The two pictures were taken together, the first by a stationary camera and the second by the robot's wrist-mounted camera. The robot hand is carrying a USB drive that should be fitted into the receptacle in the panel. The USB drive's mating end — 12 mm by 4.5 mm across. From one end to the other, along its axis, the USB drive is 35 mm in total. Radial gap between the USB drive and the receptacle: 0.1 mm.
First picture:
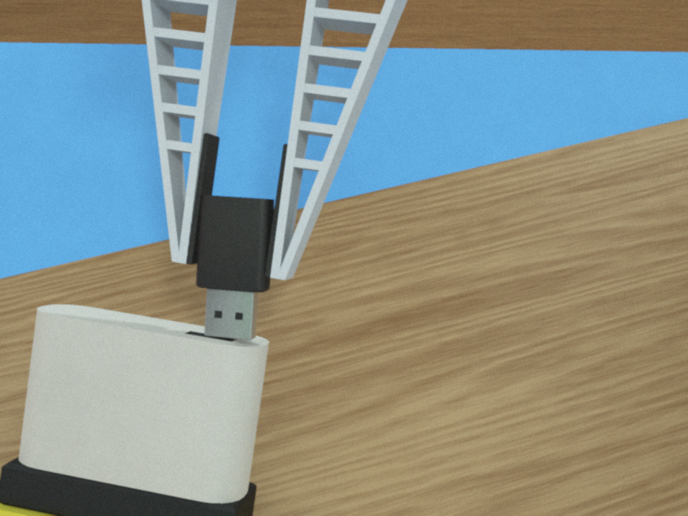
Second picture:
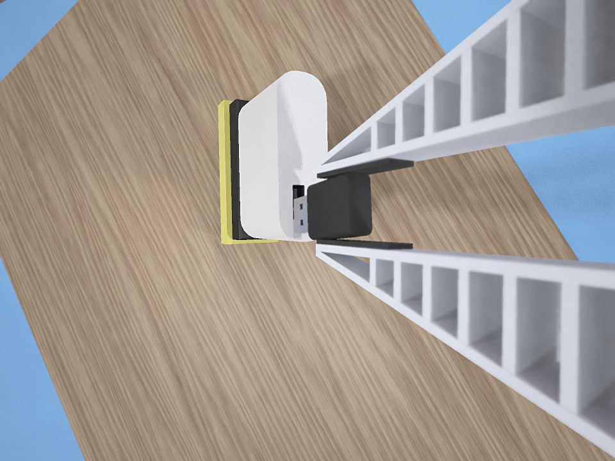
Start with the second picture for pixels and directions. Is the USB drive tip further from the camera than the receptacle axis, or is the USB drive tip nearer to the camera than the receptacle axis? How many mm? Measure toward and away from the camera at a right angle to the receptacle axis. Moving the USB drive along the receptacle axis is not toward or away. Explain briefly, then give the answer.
The second picture: leading end at (299, 216), receptacle at (298, 202)
The first picture: leading end at (230, 337), receptacle at (210, 336)
Let g be the gap along the axis, d the offset away from the second picture's camera, and s the offset downward in the second picture
s ≈ 4.9 mm
In the second picture it looks -0.3 mm out along the axis: 0.48 g + 0.88 d - 0.03 s = -0.3
In the first picture it looks 0.3 mm out along the axis: 0.98 g + 0.17 d - 0.04 s = 0.3
Solving: g = 0.6 mm, d = -0.5 mm
Answer: 0.5 mm nearer

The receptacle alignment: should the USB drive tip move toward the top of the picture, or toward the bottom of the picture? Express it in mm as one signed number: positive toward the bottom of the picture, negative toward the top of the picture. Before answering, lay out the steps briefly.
Leading end at (299, 216), receptacle at (298, 202)
Gap along the axis ≈ 0.6 mm
Pushed straight in, it lands at (298, 216)
Its miss has a component of 14.1 px toward the bottom of the picture
Scale that way ≈ 2.86 px/mm
Offset = 14.1 / 2.86 = 4.9 mm
Answer: -4.9

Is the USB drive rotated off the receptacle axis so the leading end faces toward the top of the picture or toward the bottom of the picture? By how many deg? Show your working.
Leading end at (299, 216)
30 mm back along its center line: (350, 205)
If it were straight, that would be at (350, 214)
The difference has a component of 8.8 px toward the top of the picture
At about 3.58 px/mm, that's 8.8 / 3.58 = 2.5 mm
Its rear end leans asin(2.5 / 30) = 5° that way, so its leading end points toward the bottom of the picture
Answer: 5° down

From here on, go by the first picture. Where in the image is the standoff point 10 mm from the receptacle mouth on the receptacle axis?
(216, 296)

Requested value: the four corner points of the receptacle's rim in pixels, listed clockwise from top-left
(184, 333), (190, 330), (237, 339), (231, 341)

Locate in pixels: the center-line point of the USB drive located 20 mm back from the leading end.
(234, 256)

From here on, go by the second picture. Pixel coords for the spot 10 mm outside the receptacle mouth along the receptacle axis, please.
(313, 200)

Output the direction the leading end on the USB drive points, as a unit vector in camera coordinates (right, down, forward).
[-0.49, 0.07, 0.87]

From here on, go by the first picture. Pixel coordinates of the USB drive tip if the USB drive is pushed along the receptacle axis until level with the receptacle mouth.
(229, 339)
